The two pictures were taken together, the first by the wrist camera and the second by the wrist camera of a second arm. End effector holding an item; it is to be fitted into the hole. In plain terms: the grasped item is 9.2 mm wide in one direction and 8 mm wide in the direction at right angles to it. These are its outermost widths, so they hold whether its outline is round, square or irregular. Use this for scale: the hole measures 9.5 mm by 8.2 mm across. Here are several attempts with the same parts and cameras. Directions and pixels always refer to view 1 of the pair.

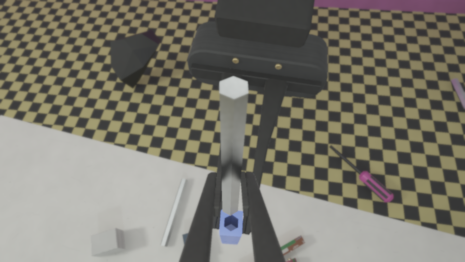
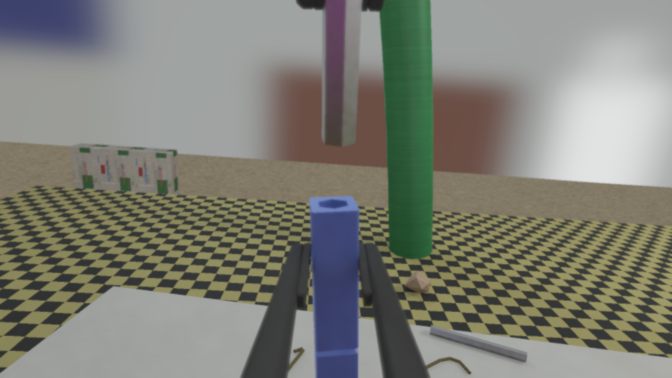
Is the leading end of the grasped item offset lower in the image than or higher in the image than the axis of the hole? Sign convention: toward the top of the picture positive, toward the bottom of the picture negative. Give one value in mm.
5.4

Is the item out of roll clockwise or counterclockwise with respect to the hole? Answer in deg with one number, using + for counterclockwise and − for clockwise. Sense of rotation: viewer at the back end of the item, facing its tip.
5

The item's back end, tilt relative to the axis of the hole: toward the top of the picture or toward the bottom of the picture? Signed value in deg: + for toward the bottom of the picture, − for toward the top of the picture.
-12

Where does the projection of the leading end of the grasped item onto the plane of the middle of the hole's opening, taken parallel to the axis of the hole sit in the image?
[229, 213]

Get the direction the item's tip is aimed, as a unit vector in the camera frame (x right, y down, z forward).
[-0.02, 0.61, 0.79]

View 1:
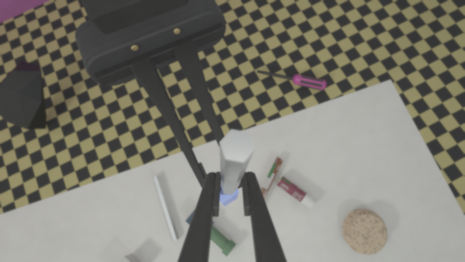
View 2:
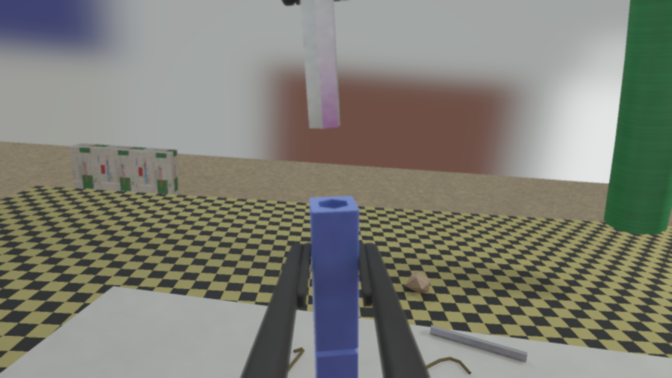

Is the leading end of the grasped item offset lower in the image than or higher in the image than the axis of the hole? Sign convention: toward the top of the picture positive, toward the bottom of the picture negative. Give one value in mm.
-1.6

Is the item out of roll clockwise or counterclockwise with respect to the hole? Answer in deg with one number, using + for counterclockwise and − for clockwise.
-12

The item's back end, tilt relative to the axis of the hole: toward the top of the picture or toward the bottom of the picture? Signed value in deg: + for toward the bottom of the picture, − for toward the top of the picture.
-2

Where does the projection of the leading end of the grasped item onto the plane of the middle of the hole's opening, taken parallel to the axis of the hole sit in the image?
[229, 190]

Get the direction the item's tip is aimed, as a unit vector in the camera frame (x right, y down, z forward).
[-0.04, 0.31, 0.95]

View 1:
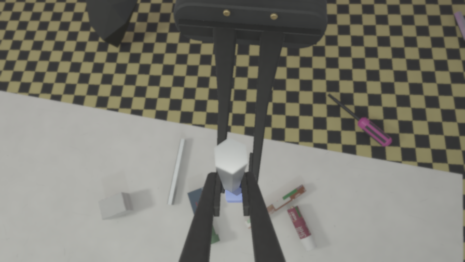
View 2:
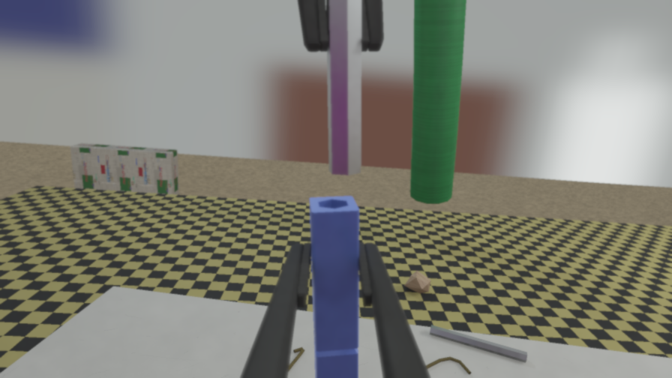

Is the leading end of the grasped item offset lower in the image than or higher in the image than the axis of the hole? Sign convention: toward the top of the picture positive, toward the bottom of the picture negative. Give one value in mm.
1.2

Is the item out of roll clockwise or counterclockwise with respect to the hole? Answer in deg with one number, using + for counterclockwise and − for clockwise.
5

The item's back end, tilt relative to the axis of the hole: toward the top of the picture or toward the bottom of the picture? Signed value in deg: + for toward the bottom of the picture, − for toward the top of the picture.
0

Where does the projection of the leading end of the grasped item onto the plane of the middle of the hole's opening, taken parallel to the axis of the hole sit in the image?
[231, 185]

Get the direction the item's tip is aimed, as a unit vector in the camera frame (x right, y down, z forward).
[-0.01, 0.26, 0.96]

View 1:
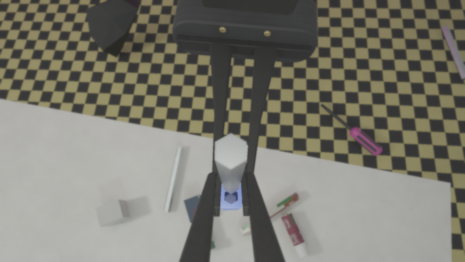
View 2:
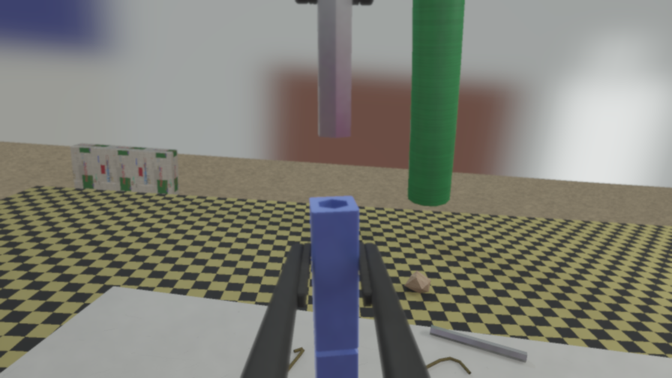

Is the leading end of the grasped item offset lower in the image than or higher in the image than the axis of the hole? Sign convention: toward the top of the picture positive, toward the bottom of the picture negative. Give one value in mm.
4.5

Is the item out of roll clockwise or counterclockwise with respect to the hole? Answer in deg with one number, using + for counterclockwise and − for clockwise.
-1

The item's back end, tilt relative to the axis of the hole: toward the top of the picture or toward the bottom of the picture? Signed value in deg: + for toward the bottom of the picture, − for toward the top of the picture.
0

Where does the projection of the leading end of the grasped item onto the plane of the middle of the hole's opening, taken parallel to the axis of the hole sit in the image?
[230, 188]

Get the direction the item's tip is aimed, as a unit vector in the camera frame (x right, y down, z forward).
[-0.01, 0.28, 0.96]

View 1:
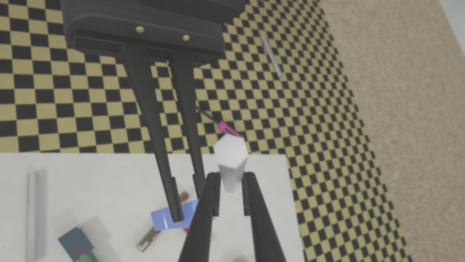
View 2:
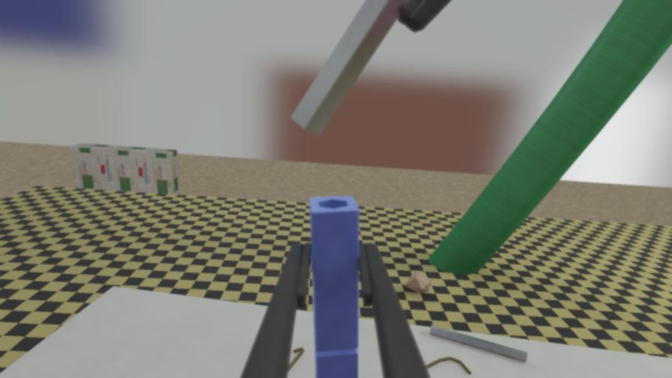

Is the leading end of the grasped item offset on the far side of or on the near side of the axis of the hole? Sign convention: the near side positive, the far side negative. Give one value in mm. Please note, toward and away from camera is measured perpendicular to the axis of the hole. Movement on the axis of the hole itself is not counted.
-6.5

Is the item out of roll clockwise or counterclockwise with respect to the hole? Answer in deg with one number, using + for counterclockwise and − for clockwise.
-4

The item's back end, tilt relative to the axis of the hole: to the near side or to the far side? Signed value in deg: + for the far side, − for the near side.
-35

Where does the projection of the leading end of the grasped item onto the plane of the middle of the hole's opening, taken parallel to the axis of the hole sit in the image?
[209, 191]

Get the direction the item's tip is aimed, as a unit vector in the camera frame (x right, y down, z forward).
[-0.01, 0.28, 0.96]

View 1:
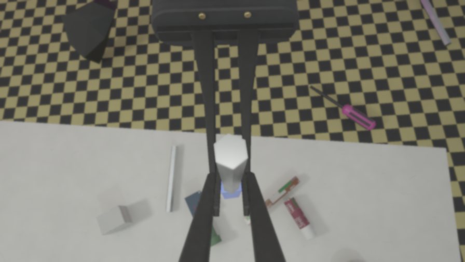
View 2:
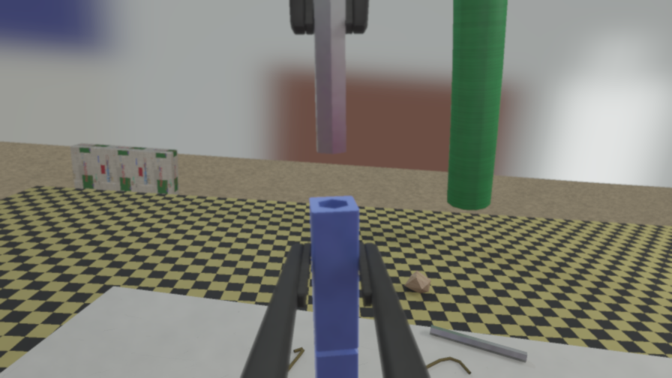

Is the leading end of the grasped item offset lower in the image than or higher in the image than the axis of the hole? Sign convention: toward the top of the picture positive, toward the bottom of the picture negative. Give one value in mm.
-4.8

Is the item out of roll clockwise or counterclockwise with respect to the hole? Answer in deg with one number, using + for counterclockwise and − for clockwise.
0

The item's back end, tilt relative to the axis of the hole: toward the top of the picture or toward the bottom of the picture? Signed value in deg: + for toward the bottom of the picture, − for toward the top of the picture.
0

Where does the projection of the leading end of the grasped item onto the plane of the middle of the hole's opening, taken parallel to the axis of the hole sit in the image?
[231, 187]

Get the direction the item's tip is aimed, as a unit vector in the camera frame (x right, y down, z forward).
[-0.01, 0.28, 0.96]
